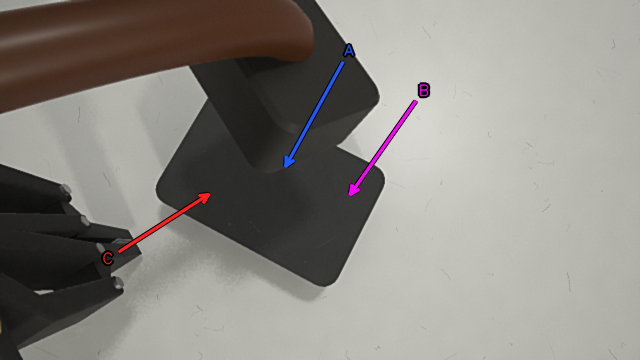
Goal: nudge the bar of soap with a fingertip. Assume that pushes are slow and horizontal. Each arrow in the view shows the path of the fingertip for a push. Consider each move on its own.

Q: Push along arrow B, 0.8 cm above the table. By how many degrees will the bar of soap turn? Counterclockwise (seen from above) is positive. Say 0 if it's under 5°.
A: -18

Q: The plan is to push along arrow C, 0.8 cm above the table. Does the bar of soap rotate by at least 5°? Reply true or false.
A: true
